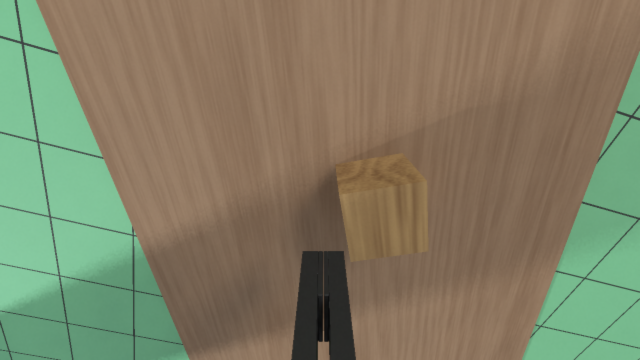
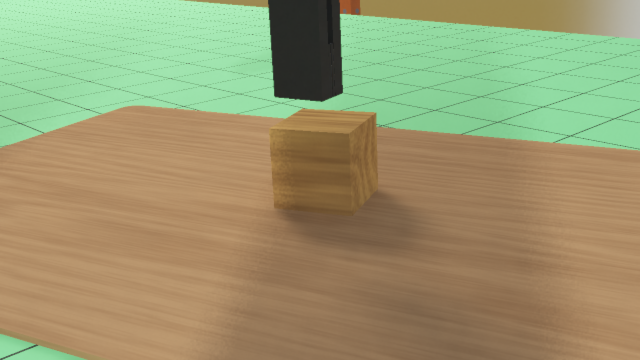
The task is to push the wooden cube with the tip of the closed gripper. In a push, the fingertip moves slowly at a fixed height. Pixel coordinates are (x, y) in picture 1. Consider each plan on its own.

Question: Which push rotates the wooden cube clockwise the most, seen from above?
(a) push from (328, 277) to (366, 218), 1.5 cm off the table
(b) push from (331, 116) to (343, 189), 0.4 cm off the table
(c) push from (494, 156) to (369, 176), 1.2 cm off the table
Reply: (a)

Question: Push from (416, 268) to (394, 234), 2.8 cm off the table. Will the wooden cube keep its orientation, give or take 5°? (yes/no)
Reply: yes

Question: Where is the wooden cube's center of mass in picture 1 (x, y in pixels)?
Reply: (378, 204)

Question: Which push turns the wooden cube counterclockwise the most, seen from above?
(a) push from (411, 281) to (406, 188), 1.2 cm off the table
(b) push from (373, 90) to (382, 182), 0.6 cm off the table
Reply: (a)
